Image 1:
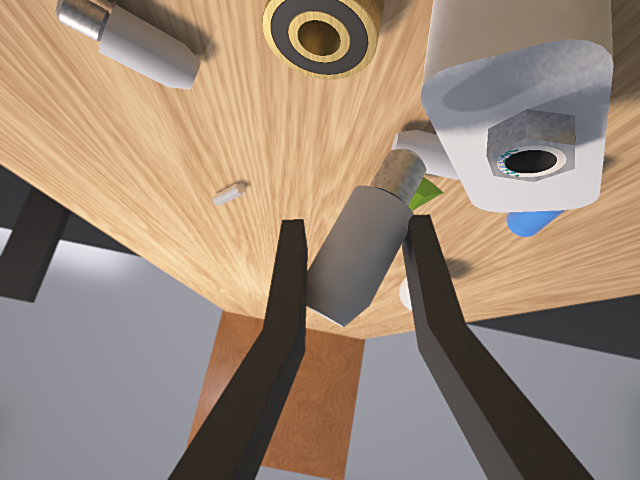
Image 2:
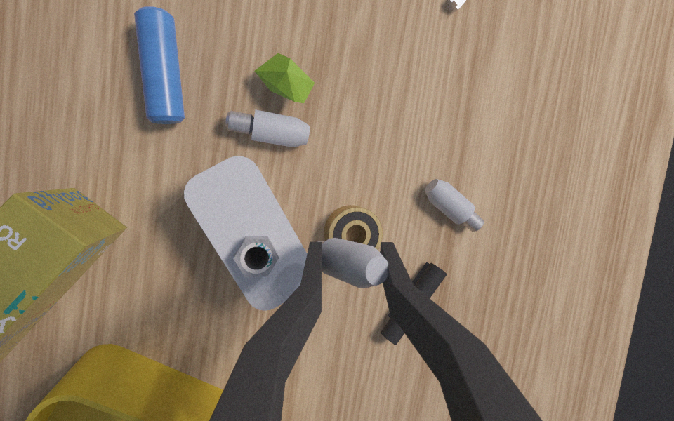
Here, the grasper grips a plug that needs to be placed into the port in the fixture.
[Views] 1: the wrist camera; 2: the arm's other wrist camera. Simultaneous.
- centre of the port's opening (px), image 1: (530, 162)
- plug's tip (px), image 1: (409, 157)
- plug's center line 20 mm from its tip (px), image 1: (372, 226)
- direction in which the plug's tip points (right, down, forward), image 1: [0.49, -0.85, 0.20]
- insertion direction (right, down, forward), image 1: [0.19, -0.94, 0.29]
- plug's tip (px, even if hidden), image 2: (317, 251)
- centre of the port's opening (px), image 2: (256, 258)
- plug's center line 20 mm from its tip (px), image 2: (341, 259)
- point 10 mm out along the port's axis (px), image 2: (257, 263)
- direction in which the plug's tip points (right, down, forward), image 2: [-0.52, -0.05, 0.85]
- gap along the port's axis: 2.0 mm
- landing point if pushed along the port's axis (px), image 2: (316, 250)
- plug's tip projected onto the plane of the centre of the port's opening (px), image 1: (410, 150)
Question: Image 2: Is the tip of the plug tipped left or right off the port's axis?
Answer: left
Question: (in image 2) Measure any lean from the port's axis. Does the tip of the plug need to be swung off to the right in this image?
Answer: Yes.
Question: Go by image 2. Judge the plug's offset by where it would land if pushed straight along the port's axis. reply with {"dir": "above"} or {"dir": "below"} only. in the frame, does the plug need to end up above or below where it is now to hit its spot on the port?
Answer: {"dir": "below"}
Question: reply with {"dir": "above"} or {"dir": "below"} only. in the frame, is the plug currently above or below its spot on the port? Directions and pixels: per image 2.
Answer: {"dir": "above"}
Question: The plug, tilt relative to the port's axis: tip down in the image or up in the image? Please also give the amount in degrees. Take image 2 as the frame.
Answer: 3° down
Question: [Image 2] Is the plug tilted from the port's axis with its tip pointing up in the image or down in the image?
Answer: down
